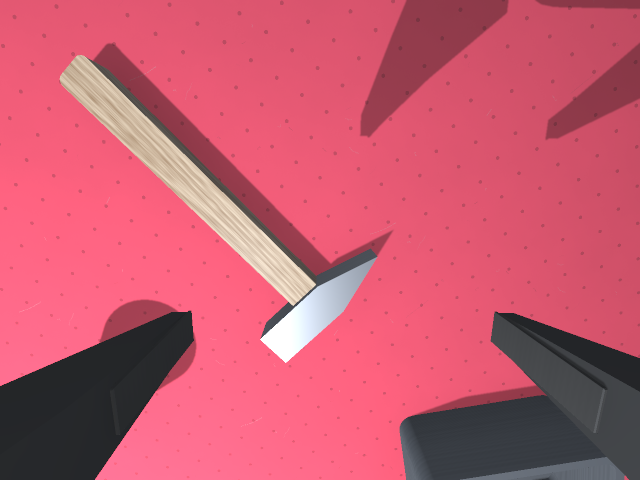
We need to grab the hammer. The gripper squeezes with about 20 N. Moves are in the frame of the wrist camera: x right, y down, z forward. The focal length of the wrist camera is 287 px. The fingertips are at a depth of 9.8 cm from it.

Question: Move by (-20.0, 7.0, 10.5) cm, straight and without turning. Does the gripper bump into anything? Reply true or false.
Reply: false

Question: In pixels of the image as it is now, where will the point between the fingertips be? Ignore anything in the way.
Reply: (47, 380)

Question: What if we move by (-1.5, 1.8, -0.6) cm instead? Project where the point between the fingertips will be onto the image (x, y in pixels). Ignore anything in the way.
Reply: (297, 387)

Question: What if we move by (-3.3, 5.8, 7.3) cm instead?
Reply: (278, 386)

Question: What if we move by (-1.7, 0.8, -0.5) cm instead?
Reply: (293, 356)

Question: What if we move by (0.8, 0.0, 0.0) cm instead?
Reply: (368, 325)
